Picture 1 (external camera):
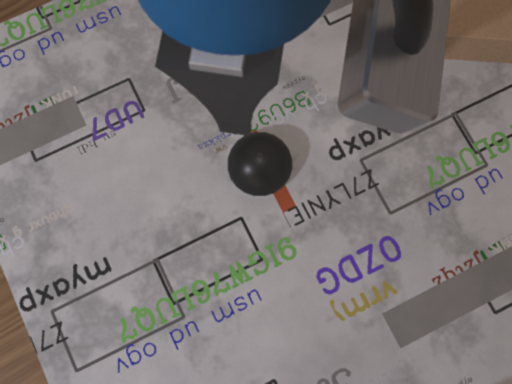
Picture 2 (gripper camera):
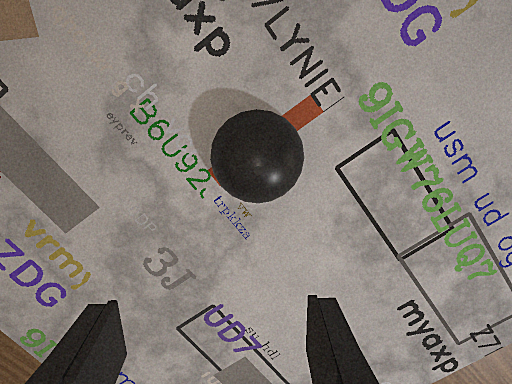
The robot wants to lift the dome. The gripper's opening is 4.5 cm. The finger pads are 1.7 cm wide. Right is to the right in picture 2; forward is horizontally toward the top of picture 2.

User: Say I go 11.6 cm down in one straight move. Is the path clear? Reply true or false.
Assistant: false
